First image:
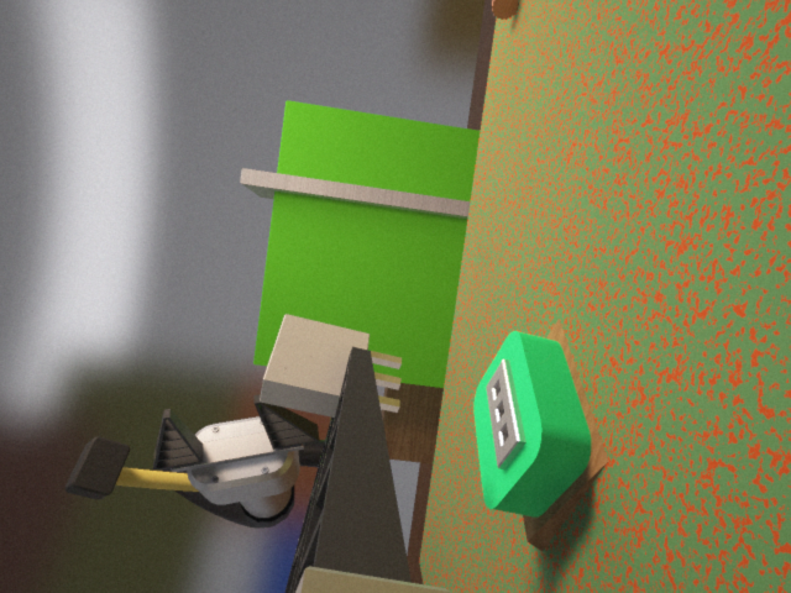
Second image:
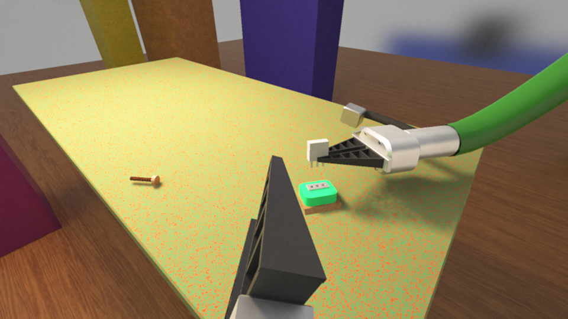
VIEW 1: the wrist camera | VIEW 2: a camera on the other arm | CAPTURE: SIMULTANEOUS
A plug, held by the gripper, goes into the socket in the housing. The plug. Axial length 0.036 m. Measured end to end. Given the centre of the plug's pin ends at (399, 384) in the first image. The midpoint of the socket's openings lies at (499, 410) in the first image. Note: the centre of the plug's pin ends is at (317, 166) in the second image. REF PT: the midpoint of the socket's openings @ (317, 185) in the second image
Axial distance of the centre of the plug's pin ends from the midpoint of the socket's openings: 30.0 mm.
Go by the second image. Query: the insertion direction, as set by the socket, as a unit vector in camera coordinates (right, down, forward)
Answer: [0.02, 0.89, 0.45]
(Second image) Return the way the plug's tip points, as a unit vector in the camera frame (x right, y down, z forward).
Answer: [0.02, 0.89, 0.45]
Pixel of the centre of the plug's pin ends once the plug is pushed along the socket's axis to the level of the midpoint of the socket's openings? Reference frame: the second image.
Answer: (316, 186)
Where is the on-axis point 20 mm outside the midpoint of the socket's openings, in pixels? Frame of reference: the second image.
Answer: (318, 172)
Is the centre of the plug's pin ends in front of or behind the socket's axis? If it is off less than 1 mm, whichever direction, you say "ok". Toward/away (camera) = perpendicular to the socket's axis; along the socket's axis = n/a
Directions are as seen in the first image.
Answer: Behind
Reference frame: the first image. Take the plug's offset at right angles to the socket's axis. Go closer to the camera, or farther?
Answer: Closer.
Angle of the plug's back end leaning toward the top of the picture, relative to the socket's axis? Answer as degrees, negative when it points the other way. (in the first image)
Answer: 0
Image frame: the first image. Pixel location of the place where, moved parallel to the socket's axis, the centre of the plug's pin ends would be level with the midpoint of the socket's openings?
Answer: (497, 406)
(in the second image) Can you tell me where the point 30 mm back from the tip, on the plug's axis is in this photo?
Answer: (318, 145)
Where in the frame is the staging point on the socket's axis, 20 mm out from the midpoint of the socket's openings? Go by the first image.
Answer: (434, 395)
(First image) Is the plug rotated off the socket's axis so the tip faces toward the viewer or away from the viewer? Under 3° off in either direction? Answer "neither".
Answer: neither
